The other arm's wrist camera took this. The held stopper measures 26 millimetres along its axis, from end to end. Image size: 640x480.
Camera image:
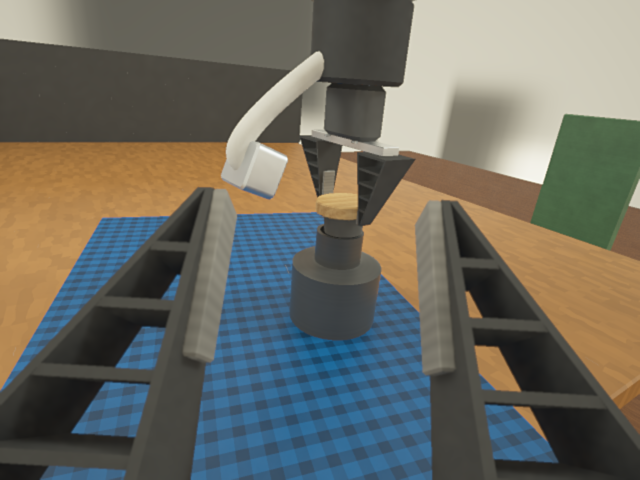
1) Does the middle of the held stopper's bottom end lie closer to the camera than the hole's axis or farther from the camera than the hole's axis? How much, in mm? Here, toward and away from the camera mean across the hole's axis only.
Unclear from this view: probably between 9 mm closer and 2 mm farther. I'd look again from closer, or from another side.
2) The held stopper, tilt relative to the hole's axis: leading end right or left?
Right
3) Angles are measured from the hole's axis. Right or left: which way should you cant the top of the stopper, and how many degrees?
Right, 3 degrees
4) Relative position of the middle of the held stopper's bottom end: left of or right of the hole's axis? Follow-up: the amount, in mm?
Right, 2 mm
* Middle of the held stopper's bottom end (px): (343, 231)
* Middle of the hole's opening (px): (340, 230)
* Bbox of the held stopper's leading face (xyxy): [324, 224, 361, 237]
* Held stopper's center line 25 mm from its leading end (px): (344, 201)
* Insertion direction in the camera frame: [-0.08, 0.92, 0.38]
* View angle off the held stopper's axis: 70 degrees
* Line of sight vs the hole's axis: 70 degrees
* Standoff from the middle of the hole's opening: 1 mm
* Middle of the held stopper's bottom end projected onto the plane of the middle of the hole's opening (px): (343, 232)
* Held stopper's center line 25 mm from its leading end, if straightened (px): (346, 201)
